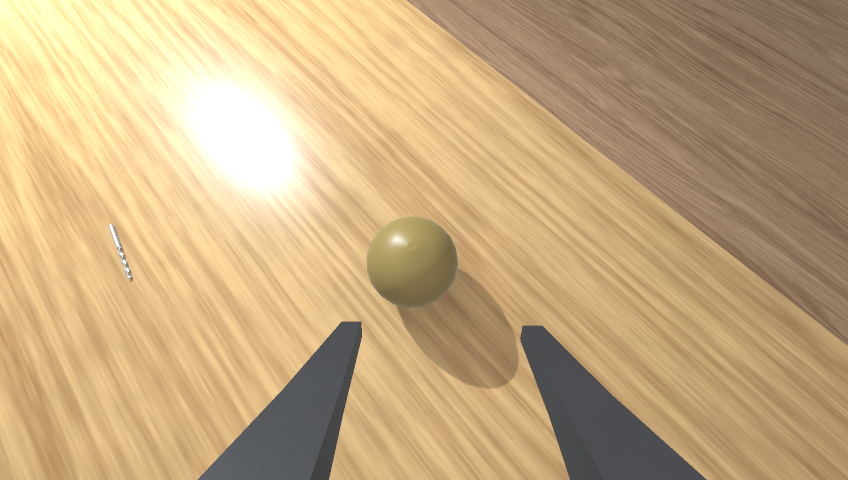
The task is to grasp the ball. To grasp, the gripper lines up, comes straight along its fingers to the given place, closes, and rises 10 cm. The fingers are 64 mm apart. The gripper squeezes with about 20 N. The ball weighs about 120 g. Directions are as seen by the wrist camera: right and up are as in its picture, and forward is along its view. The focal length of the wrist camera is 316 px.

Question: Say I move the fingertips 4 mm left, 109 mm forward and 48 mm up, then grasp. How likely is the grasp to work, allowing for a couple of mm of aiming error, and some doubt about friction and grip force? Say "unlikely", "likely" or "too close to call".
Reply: unlikely

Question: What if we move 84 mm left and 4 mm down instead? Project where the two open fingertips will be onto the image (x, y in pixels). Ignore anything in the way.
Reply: (151, 338) and (312, 341)

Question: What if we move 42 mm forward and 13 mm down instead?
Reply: (377, 330) and (497, 333)
